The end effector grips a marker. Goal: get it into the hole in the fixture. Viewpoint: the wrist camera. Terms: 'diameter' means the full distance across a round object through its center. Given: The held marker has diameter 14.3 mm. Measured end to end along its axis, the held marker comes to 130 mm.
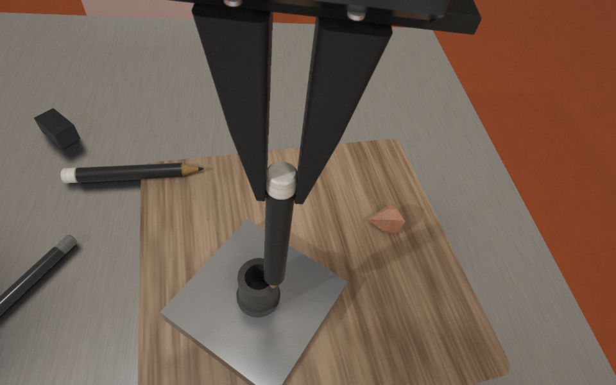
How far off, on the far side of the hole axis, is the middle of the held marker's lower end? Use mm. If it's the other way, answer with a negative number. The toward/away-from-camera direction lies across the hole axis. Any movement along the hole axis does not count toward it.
-9.4
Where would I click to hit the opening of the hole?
(258, 276)
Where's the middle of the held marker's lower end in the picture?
(273, 288)
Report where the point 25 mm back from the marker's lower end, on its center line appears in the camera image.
(274, 273)
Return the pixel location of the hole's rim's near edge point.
(257, 289)
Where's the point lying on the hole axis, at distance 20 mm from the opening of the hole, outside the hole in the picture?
(258, 264)
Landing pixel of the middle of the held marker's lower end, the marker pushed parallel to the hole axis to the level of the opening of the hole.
(273, 289)
